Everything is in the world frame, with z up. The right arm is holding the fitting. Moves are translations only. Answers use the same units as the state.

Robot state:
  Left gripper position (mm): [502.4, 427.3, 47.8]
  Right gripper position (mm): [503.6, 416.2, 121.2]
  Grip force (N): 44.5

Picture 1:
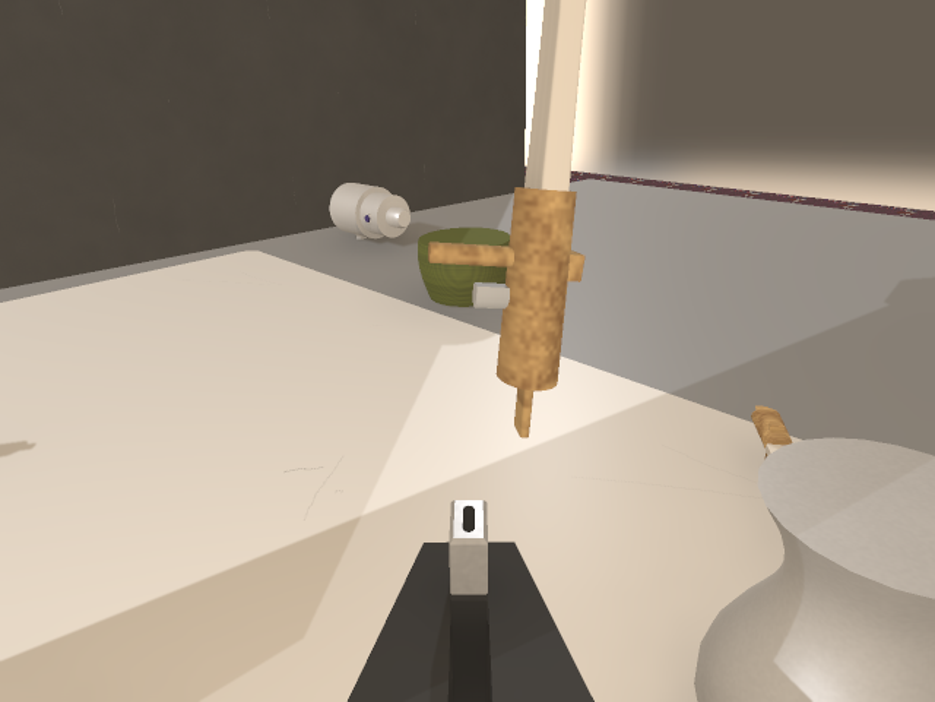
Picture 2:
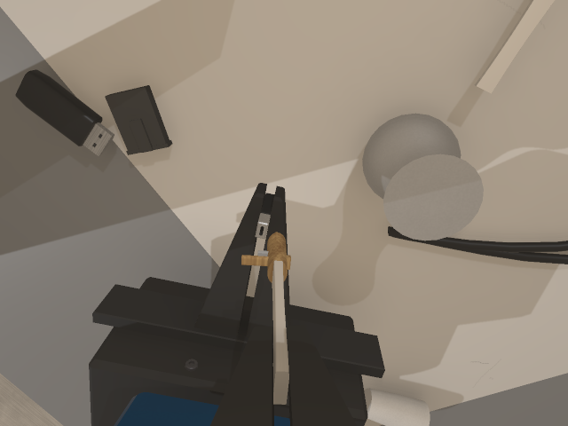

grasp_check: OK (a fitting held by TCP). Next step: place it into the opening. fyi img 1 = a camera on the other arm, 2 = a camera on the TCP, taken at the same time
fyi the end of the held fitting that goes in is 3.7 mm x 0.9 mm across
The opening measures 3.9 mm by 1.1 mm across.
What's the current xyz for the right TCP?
[503.6, 416.2, 121.2]
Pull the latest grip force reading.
44.5 N
